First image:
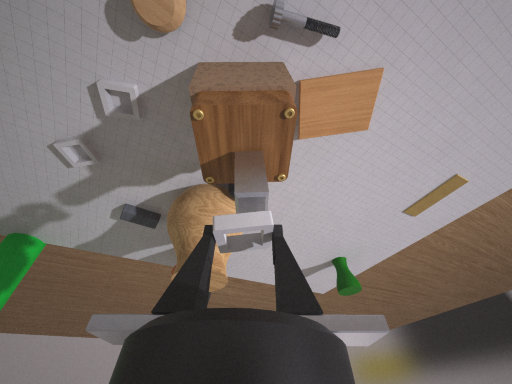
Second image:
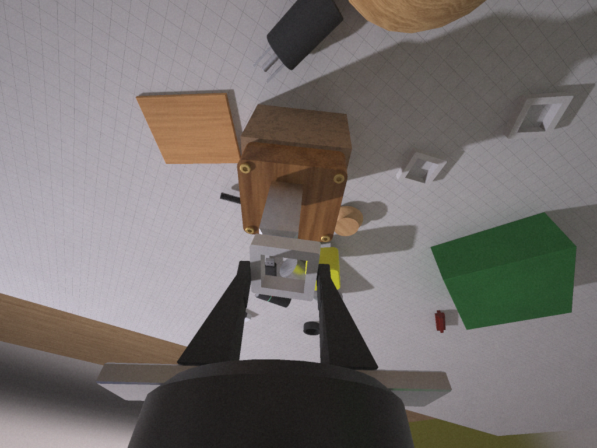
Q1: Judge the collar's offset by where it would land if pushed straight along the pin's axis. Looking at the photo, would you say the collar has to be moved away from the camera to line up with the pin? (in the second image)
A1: Yes
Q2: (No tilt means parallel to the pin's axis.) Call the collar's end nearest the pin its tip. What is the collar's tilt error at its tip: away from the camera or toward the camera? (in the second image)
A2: The tip is off by 10° away from the camera.
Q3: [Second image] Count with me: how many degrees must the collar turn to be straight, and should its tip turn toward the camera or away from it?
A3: 10 degrees, toward the camera.
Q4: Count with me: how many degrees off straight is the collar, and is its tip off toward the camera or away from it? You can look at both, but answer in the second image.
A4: 10 degrees, away from the camera.
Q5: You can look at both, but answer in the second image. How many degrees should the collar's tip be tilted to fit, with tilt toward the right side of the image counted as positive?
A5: -4°
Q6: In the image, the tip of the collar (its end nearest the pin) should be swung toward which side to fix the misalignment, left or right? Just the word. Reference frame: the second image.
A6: left
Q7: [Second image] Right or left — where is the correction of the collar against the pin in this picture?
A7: Left
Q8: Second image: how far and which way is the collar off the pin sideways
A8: 5.5 mm right
